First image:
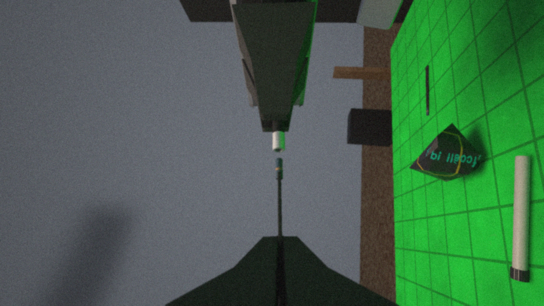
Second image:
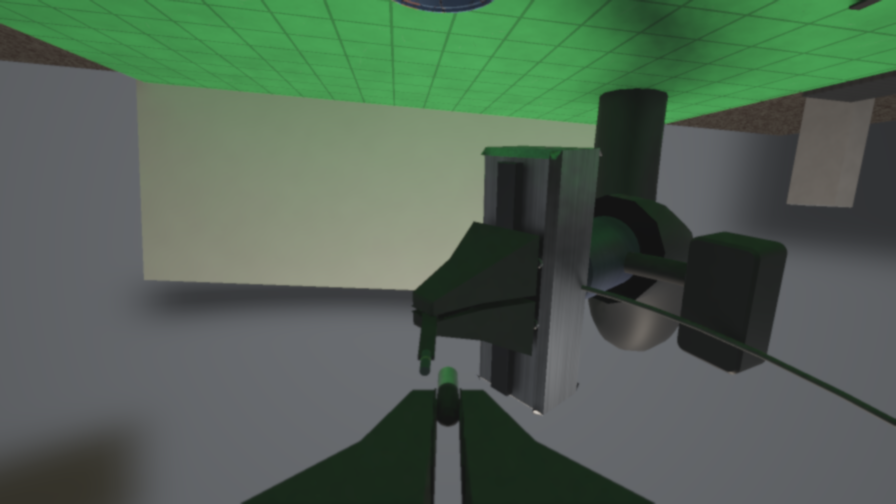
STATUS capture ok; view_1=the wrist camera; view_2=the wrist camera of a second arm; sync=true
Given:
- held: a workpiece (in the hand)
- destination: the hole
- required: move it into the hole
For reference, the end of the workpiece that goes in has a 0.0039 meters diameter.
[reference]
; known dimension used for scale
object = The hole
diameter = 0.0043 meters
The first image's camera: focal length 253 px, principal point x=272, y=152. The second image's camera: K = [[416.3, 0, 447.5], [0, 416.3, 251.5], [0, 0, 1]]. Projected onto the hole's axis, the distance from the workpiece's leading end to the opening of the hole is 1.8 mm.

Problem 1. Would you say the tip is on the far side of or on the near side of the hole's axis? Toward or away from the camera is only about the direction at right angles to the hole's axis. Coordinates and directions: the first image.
Far side

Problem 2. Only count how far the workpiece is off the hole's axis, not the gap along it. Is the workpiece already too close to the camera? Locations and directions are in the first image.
No

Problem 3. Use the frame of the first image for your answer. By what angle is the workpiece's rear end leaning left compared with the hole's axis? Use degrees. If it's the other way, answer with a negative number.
0

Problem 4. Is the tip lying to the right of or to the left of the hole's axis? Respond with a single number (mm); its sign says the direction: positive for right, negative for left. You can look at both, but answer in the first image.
+0.1
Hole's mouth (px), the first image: x=278, y=150
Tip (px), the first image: x=279, y=159
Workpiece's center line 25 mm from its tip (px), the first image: x=279, y=201
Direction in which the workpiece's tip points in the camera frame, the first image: [0.00, -0.91, 0.41]
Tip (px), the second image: x=424, y=371
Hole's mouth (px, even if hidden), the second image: x=447, y=374
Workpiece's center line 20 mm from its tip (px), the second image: x=427, y=343
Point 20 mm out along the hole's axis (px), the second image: x=447, y=346
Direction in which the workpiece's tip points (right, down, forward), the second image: [0.00, 0.28, -0.96]
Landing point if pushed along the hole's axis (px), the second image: x=424, y=374
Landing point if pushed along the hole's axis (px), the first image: x=279, y=156
